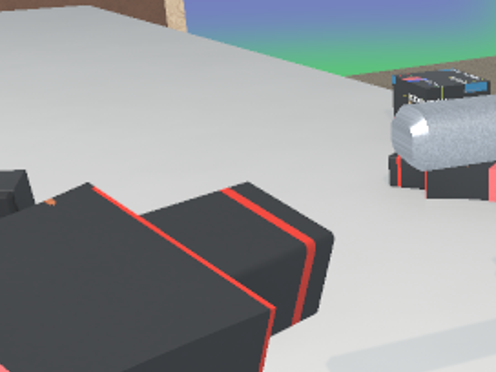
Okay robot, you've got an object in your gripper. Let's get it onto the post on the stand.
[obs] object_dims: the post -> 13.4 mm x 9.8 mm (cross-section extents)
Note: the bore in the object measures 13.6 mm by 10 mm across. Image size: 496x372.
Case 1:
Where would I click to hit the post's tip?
(401, 139)
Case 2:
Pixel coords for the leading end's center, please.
(281, 247)
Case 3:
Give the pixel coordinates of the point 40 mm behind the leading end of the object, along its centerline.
(22, 353)
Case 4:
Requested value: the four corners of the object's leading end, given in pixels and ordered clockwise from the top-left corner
(246, 178), (337, 233), (318, 315), (231, 259)
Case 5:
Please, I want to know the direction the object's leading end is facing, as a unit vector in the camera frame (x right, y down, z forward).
[0.53, -0.25, 0.81]
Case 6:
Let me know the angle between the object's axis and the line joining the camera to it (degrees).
47°
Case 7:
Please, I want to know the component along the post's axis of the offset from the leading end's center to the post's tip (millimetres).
22.9 mm
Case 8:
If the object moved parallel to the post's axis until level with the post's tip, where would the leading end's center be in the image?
(428, 221)
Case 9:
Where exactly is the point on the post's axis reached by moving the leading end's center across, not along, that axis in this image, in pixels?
(258, 158)
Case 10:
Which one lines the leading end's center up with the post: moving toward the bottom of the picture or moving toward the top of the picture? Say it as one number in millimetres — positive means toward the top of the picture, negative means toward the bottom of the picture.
13.3
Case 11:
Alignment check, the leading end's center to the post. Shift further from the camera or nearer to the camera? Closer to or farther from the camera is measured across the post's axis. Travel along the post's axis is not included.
further
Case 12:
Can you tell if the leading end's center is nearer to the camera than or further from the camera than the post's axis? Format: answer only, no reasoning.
nearer
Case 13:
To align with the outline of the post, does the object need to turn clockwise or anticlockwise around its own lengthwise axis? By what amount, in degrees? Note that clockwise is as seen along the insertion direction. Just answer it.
anticlockwise, 17°
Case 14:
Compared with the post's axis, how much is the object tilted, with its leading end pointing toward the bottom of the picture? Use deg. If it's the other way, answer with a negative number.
-8
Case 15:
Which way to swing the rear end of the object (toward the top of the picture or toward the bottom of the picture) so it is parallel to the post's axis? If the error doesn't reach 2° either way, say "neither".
up
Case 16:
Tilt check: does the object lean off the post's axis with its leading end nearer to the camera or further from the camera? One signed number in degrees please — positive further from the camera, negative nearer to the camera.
31
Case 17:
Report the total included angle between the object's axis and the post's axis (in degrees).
32°
